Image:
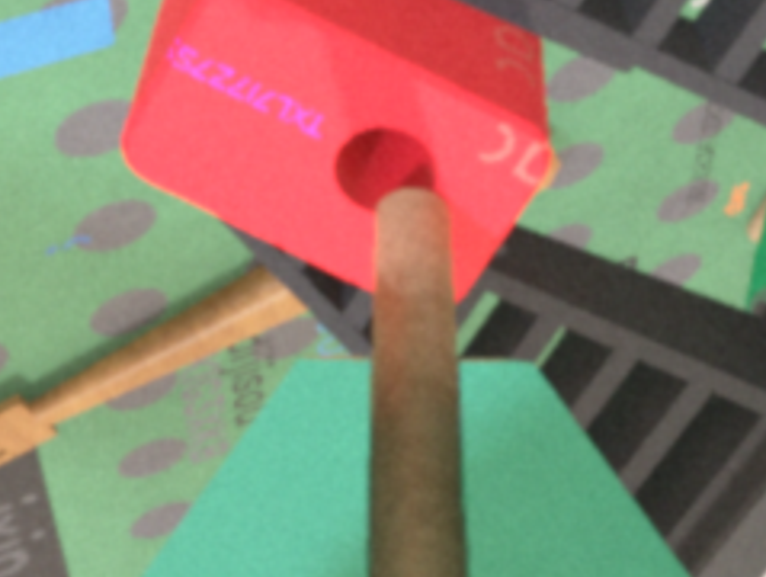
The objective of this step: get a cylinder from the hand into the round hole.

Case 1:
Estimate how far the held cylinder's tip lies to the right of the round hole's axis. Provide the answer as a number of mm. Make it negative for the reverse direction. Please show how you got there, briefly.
Tip at (412, 219), round hole at (385, 171)
Gap along the axis ≈ 0.7 mm
Pushed straight in, it lands at (413, 212)
Its miss has a component of 30.2 px to the right
Scale that way ≈ 13.72 px/mm
Offset = 30.2 / 13.72 = 2.2 mm
Final answer: 2.2

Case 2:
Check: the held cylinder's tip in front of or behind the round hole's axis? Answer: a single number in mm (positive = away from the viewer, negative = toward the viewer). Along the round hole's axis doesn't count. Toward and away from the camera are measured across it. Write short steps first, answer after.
Tip at (412, 219), round hole at (385, 171)
Gap along the axis ≈ 0.7 mm
Pushed straight in, it lands at (413, 212)
Its miss has a component of 38.9 px away from the viewer
Scale that way ≈ 11.41 px/mm
Offset = 38.9 / 11.41 = 3.4 mm
Final answer: 3.4

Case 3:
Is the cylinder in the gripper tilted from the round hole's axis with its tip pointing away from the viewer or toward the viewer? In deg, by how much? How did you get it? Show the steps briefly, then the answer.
If it were straight, the cylinder would be seen about 41° from end-on
It's seen about 43° from end-on
Its rear end leans 43 - 41 = 2° away from the viewer, so its tip points toward the viewer
Final answer: 2 deg toward

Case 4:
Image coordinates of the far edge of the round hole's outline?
(383, 214)

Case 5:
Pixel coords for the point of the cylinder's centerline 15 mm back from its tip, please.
(415, 393)

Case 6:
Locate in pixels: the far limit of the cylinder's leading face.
(411, 249)

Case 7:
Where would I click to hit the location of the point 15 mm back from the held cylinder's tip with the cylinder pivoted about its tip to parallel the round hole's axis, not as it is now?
(406, 386)
